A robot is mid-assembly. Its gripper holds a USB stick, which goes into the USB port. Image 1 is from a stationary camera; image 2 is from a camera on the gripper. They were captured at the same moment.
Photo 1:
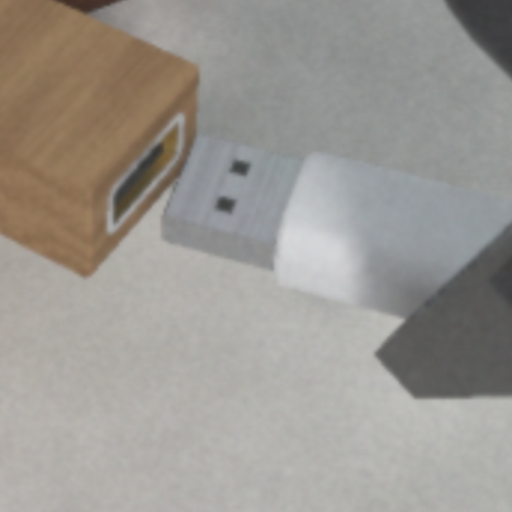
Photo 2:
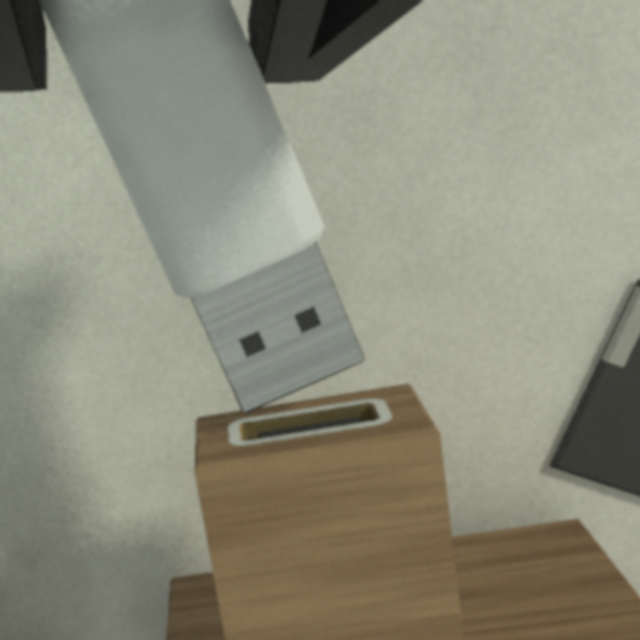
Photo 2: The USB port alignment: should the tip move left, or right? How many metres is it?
0.0000 m
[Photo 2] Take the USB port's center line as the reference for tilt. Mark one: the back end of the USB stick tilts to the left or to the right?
left
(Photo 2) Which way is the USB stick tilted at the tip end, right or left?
Right
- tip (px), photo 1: (179, 186)
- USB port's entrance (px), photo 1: (145, 172)
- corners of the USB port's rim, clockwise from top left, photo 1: (178, 119), (177, 154), (112, 226), (113, 192)
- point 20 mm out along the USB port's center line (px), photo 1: (314, 253)
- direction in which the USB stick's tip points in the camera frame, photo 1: [-0.91, -0.22, 0.34]
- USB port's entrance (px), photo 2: (308, 422)
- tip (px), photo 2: (301, 381)
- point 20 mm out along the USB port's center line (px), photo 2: (275, 208)
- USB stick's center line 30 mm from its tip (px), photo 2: (165, 71)
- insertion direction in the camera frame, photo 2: [0.18, 0.94, 0.29]
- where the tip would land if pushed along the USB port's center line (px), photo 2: (307, 423)
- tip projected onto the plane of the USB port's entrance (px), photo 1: (146, 170)
